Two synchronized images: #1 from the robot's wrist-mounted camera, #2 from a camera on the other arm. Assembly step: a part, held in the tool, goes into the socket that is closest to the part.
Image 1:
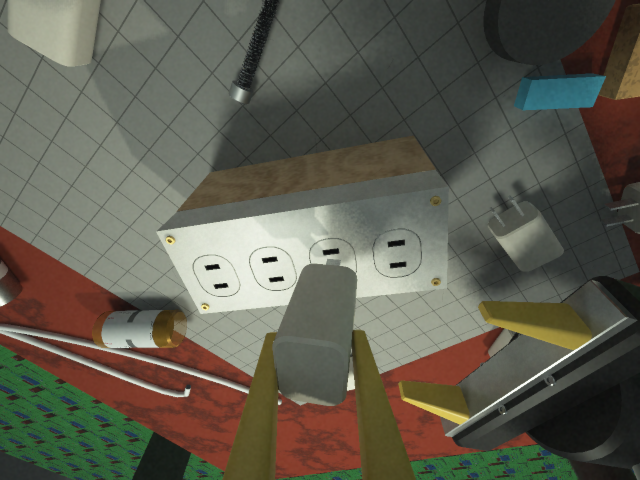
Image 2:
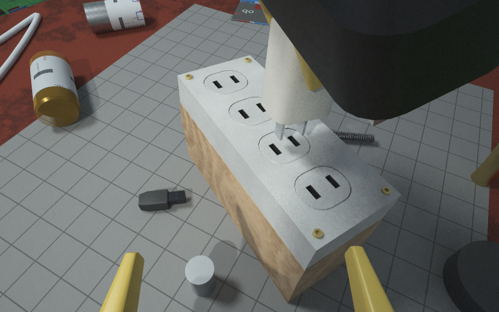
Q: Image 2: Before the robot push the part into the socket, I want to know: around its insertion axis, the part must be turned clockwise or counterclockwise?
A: Counterclockwise
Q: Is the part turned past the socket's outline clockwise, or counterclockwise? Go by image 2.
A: clockwise
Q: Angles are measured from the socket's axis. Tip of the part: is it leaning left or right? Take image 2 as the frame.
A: Right.
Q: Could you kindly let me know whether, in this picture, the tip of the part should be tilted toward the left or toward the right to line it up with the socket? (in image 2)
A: The tip should be tilted toward the left.
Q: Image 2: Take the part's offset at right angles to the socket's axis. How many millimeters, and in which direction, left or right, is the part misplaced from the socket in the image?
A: 1 mm, right
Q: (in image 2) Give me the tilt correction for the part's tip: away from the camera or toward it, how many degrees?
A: Away from the camera, 6°
